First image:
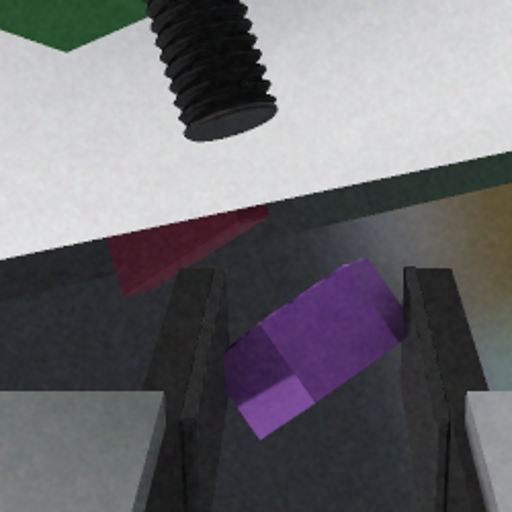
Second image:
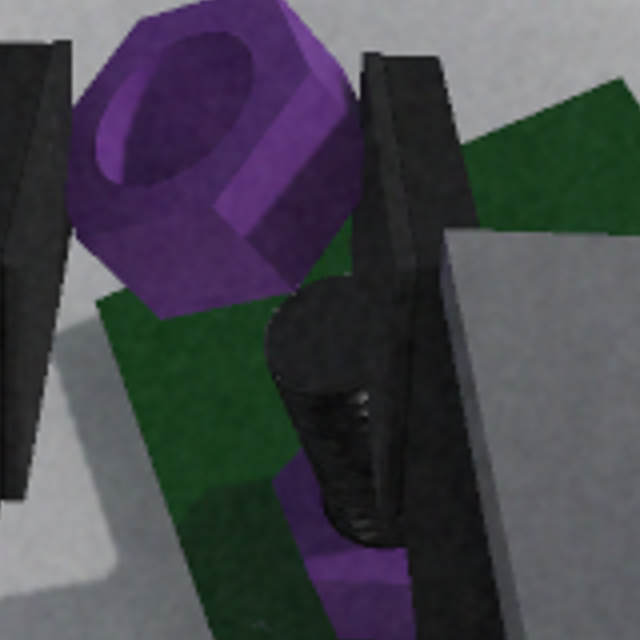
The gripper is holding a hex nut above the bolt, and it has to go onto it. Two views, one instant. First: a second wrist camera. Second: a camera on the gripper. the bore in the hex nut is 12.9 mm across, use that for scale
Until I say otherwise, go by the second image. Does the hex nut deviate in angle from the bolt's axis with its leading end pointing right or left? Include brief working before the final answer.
Leading end at (256, 194)
10 mm back along its center line: (175, 109)
If it were straight, that would be at (216, 97)
The difference has a component of 43.0 px left
At about 14.95 px/mm, that's 43.0 / 14.95 = 2.9 mm
Its rear end leans asin(2.9 / 10) = 17° that way, so its leading end points right
Answer: Right

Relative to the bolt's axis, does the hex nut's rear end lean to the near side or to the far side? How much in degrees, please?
Far side, 6°

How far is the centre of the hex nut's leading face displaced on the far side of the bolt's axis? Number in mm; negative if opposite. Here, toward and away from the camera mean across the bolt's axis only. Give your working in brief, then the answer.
The second image: leading end at (256, 194), bolt at (332, 329)
The first image: leading end at (288, 308), bolt at (232, 125)
Let g be the gap along the axis, d the offset away from the second image's camera, and s the offset to the right in the second image
s ≈ -1.5 mm
In the second image it looks 10.7 mm out along the axis: 0.65 g + 0.76 d = 10.7
In the first image it looks 21.3 mm out along the axis: 0.97 g + 0.22 d + 0.07 s = 21.3
Solving: g = 23.4 mm, d = -5.9 mm
Answer: -5.9
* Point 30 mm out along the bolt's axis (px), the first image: (308, 366)
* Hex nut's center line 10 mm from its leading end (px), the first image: (339, 381)
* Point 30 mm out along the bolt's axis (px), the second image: (229, 69)
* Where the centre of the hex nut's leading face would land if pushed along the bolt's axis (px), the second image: (335, 388)
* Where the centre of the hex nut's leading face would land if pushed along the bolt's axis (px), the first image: (227, 114)

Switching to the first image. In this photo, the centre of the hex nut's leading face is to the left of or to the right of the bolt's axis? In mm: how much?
Left, 0.2 mm

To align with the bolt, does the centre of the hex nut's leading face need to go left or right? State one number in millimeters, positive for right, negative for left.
0.2
